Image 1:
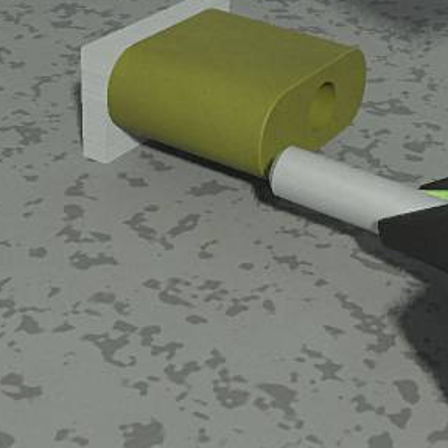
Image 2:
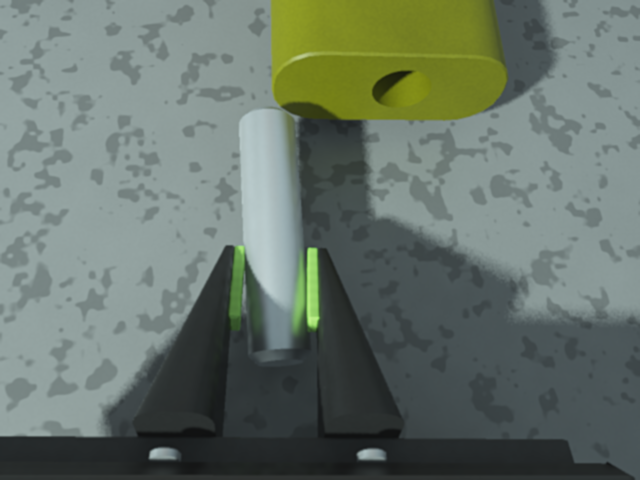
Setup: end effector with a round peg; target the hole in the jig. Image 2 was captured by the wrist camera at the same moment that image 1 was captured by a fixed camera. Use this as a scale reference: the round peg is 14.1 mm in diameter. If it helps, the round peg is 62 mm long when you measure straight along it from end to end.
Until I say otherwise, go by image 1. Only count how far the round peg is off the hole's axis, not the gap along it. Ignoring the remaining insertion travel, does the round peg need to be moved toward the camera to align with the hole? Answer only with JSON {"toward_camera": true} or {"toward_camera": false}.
{"toward_camera": false}

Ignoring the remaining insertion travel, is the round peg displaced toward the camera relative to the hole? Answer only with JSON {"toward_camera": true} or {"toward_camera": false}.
{"toward_camera": true}

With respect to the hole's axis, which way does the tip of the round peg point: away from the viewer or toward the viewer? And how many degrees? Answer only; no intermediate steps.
3.3° toward

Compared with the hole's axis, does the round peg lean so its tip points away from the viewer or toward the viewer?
Toward

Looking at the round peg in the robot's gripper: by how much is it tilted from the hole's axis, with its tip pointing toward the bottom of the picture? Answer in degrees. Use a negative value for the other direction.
-1.1

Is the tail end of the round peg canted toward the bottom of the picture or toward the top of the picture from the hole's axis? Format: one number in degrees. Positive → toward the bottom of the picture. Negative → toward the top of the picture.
1.1
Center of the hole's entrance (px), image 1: (322,106)
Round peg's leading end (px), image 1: (278,168)
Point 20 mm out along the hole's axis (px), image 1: (382,125)
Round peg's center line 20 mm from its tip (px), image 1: (344,192)
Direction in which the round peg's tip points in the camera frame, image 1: [-0.88, -0.27, 0.40]
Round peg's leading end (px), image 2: (267,117)
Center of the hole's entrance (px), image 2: (401,89)
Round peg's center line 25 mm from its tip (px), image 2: (272,208)
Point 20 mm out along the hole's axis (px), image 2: (409,157)
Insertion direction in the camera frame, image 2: [-0.04, -0.93, 0.36]
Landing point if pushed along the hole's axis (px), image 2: (266,94)
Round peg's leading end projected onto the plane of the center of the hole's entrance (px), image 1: (257,161)
